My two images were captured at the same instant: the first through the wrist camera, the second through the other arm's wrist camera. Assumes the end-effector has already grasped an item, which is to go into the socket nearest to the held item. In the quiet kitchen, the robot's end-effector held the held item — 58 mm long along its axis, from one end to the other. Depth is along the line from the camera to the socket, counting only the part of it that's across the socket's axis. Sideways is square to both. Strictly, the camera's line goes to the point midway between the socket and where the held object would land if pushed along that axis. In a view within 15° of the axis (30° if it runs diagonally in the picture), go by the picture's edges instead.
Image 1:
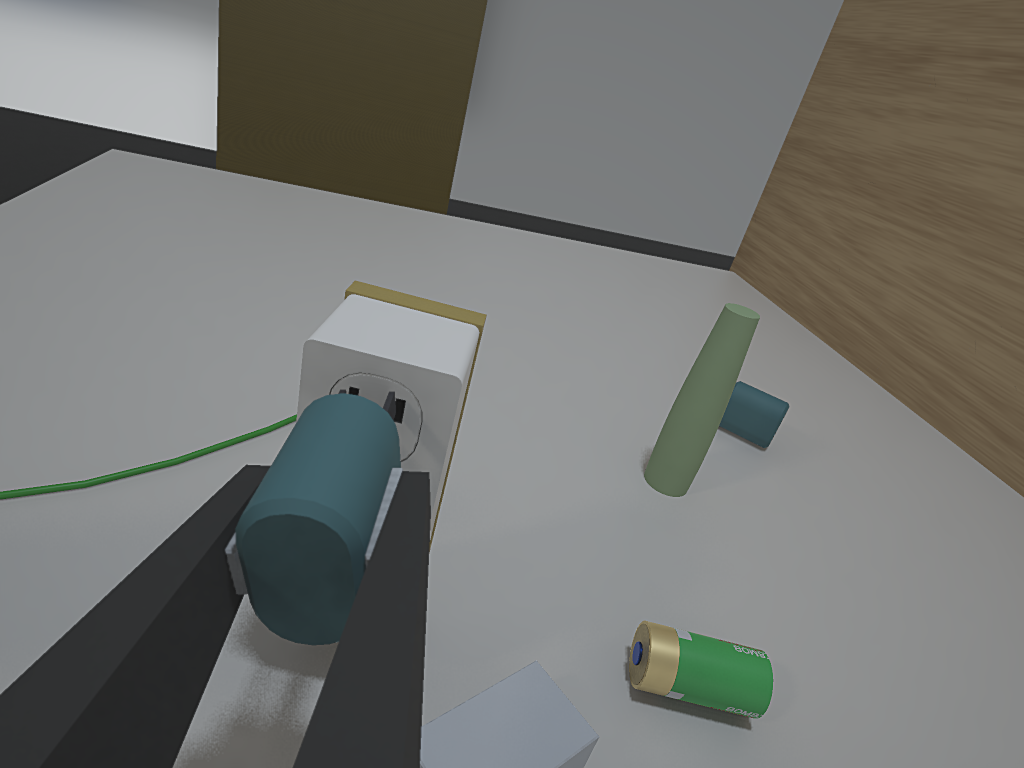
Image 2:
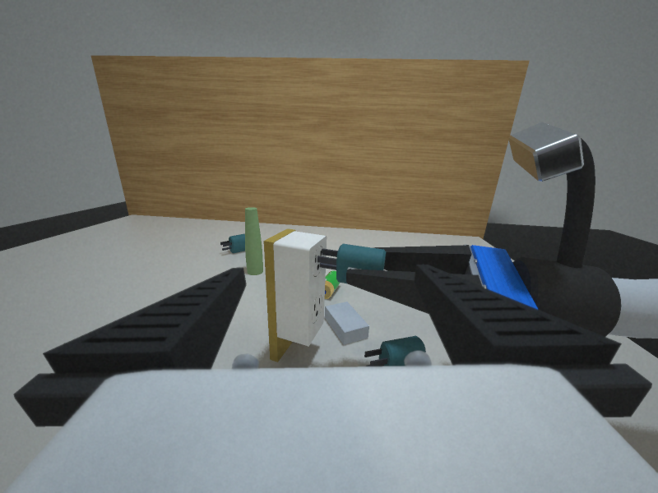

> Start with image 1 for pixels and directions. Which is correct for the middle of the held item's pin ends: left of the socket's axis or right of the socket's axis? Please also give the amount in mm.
1.3 mm left
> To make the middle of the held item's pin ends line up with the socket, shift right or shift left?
Right
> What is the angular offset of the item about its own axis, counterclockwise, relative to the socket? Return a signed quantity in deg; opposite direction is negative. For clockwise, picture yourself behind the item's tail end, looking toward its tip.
+12
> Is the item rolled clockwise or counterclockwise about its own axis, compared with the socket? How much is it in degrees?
12° counterclockwise
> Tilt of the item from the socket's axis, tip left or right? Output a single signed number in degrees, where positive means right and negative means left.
-4
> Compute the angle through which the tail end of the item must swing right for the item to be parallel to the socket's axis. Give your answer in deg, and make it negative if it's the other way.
-4
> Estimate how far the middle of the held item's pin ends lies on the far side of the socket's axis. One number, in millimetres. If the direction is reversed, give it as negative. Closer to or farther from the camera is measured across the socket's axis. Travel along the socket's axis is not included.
-2.1
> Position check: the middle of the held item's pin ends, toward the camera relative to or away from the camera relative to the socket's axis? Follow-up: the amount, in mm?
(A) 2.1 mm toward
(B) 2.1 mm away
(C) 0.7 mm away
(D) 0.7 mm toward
A
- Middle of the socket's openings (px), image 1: (373, 421)
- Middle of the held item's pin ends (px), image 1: (370, 416)
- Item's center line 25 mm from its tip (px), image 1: (346, 474)
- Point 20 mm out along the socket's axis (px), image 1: (350, 463)
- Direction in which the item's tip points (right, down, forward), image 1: [0.02, -0.49, 0.87]
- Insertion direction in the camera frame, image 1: [0.08, -0.46, 0.88]
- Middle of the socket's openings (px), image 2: (318, 261)
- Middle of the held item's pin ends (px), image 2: (319, 259)
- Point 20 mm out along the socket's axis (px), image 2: (338, 265)
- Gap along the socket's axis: 1.8 mm
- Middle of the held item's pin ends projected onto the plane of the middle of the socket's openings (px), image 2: (318, 259)
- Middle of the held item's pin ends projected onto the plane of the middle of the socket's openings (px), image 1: (372, 413)
